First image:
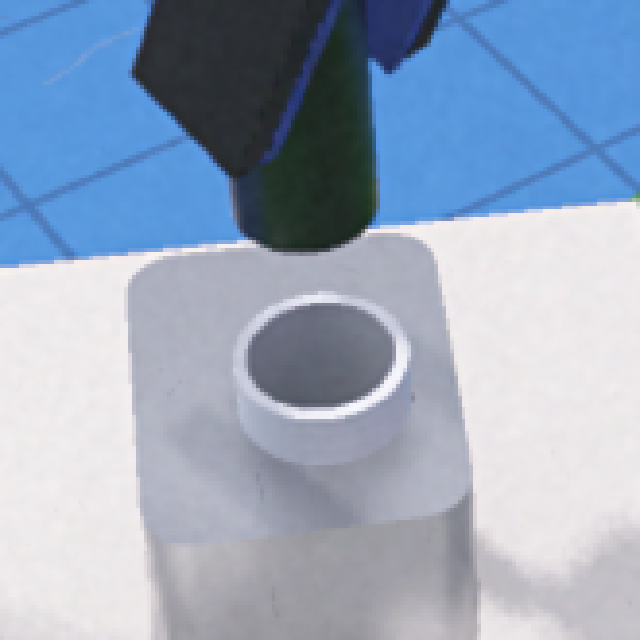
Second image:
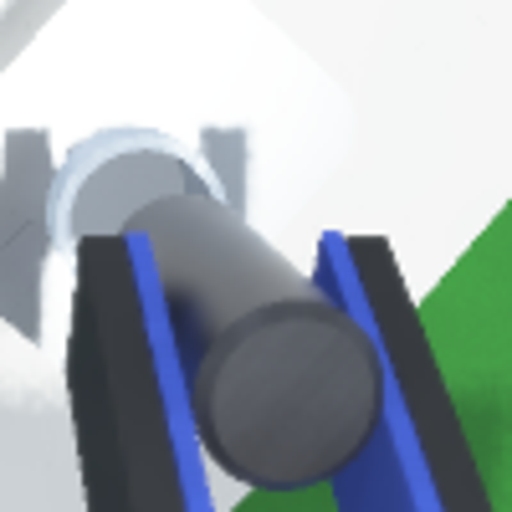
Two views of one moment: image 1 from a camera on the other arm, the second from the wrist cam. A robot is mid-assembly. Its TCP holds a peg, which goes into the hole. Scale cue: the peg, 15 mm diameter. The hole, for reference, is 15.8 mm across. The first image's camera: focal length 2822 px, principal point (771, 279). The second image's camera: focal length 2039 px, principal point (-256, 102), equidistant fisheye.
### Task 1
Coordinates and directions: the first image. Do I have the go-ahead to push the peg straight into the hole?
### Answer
Yes. It's lined up and straight, so push it straight in.
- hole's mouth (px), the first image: (321, 355)
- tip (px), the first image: (306, 211)
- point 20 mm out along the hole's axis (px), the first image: (307, 218)
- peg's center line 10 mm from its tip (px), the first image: (299, 138)
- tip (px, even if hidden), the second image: (180, 268)
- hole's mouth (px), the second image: (142, 223)
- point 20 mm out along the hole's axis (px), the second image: (179, 266)
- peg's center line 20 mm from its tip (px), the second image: (225, 320)
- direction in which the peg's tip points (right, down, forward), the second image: [0.02, -0.14, 0.99]
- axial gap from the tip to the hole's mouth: 21 mm
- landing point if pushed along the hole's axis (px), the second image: (142, 223)
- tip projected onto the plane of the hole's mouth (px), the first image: (320, 355)
